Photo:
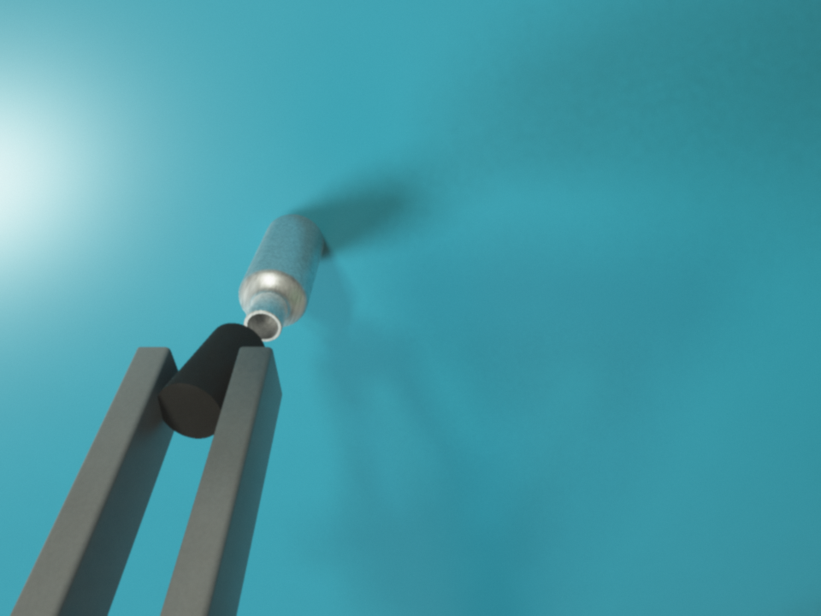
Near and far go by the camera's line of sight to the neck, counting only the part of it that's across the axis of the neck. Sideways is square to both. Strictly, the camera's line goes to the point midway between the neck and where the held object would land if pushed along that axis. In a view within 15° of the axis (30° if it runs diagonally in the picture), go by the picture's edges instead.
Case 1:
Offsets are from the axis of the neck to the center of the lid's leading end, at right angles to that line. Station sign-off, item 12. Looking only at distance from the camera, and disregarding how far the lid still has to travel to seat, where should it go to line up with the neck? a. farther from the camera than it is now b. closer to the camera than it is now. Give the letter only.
a
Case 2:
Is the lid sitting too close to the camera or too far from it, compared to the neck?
Too close
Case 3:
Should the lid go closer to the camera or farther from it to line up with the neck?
Farther
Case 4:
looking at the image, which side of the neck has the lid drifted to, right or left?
left
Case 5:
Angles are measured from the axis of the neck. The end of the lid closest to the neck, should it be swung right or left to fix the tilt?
It should be swung left.
